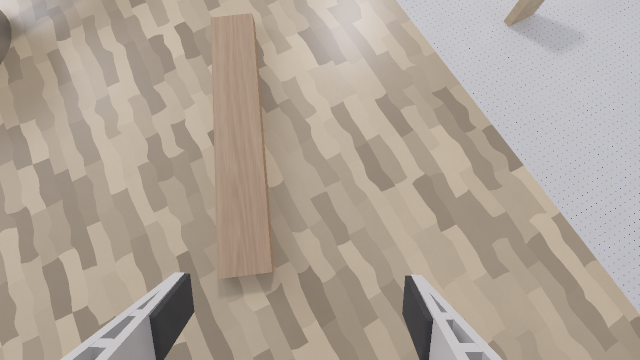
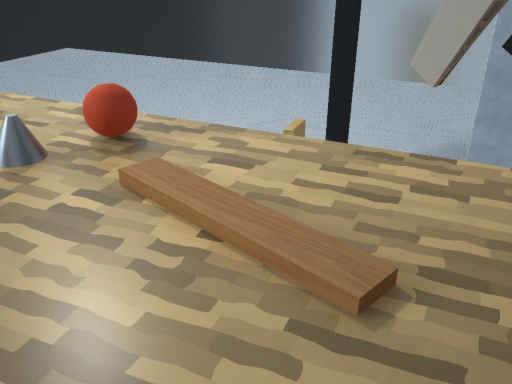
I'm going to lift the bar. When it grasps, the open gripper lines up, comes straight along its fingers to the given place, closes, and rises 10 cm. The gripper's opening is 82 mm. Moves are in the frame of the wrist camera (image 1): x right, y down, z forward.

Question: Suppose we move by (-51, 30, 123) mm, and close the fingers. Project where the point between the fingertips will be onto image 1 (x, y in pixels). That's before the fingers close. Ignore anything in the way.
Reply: (245, 272)

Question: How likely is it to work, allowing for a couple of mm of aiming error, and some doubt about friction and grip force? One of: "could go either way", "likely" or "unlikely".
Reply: likely

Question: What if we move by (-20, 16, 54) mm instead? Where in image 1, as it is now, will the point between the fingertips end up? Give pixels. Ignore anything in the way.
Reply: (269, 284)

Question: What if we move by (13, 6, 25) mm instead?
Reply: (328, 285)

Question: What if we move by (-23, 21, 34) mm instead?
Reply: (256, 308)
